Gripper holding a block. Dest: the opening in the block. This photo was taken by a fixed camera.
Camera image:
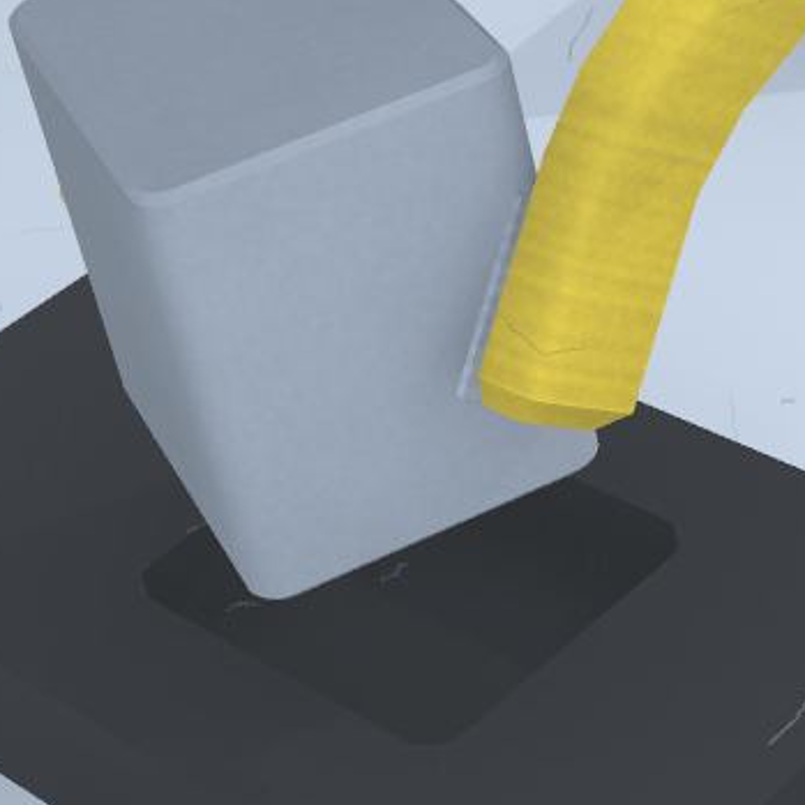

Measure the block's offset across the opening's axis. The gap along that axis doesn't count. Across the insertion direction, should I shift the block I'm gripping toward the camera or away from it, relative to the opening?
I should shift it toward the camera.

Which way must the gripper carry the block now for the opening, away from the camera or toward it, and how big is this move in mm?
Toward the camera, 1.9 mm.

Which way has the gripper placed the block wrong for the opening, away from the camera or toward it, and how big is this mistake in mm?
Away from the camera, 1.9 mm.

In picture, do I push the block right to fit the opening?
Yes

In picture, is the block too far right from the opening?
No

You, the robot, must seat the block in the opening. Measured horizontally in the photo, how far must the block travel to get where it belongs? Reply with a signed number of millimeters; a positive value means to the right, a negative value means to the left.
+1.0 mm

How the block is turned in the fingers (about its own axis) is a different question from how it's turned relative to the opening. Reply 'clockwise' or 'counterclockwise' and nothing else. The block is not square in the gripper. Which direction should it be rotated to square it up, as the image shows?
counterclockwise

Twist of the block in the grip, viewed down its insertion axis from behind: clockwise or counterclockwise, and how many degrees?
Clockwise 21°

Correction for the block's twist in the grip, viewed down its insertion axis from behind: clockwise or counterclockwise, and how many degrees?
Counterclockwise 21°

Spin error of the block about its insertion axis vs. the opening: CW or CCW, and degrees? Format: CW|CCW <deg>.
CW 21
